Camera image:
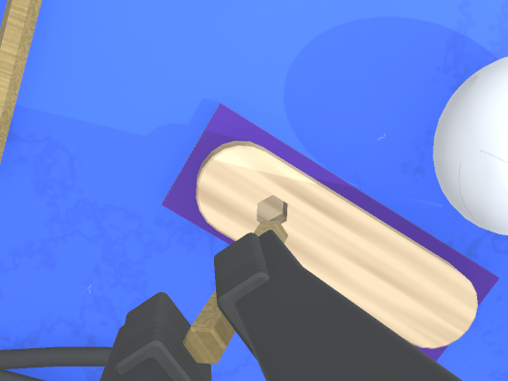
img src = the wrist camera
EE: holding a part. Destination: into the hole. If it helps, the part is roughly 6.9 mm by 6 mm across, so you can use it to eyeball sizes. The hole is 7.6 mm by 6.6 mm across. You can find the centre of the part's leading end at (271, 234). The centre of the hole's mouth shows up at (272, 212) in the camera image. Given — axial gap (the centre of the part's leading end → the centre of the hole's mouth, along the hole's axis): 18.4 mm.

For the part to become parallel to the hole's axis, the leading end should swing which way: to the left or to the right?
left

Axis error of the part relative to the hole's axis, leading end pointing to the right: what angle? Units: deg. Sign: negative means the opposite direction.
+18

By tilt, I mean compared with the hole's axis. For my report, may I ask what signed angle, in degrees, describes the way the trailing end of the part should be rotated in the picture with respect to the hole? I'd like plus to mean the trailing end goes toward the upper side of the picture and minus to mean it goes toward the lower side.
+8°

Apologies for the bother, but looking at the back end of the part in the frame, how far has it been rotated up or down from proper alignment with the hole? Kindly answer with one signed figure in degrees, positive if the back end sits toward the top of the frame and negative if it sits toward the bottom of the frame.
-8°

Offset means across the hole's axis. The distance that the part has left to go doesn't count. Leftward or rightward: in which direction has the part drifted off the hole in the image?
Leftward

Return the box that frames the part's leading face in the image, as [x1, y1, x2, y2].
[257, 221, 285, 246]

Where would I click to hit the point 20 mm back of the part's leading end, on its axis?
(245, 276)

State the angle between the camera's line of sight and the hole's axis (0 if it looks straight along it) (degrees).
13°

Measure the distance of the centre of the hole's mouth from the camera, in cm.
16.3 cm

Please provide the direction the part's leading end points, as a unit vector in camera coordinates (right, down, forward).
[0.28, -0.46, 0.84]

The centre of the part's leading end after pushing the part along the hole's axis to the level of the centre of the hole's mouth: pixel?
(264, 214)
